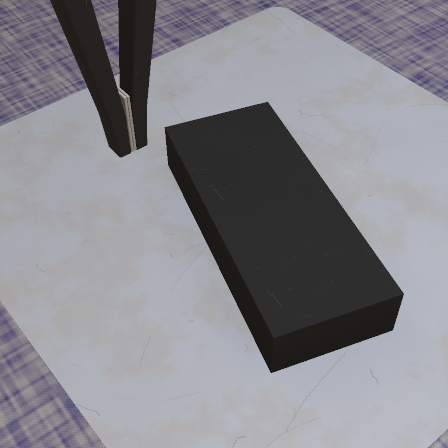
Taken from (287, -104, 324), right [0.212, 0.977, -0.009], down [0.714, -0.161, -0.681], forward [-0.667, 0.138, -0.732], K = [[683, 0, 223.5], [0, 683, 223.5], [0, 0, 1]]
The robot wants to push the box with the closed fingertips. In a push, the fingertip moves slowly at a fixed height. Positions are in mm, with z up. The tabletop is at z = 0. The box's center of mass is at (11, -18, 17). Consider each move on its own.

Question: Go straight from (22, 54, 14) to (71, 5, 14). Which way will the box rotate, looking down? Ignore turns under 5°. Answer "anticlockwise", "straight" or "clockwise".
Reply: clockwise

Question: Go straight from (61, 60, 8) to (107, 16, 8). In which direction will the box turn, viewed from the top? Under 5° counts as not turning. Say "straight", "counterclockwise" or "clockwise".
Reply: clockwise

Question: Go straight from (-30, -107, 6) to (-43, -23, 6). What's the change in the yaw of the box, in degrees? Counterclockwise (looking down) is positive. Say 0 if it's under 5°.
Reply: -26
